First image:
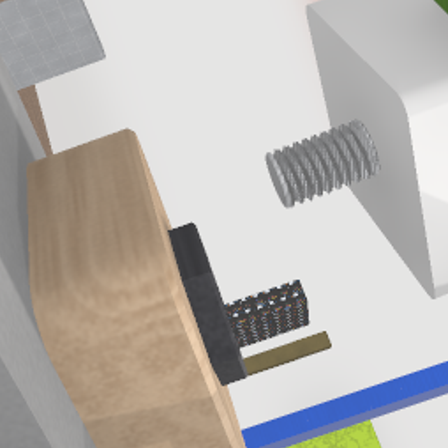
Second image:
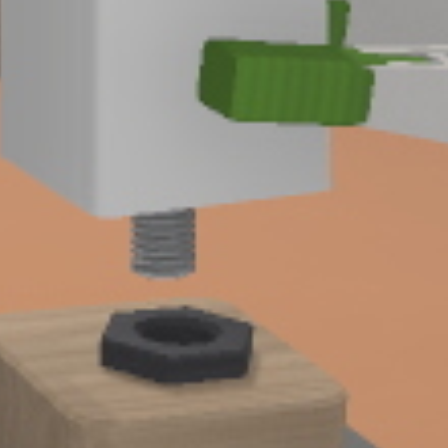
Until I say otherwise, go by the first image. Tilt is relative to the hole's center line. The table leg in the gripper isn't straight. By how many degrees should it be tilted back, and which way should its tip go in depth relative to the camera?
2°, tip away from the camera
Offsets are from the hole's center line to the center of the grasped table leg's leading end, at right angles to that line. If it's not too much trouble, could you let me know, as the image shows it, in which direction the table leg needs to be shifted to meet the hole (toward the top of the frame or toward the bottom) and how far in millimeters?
Toward the bottom of the frame, 12.0 mm
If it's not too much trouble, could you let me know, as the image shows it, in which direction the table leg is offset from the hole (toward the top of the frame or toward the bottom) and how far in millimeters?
Toward the top of the frame, 12.0 mm
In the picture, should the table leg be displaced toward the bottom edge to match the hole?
Yes
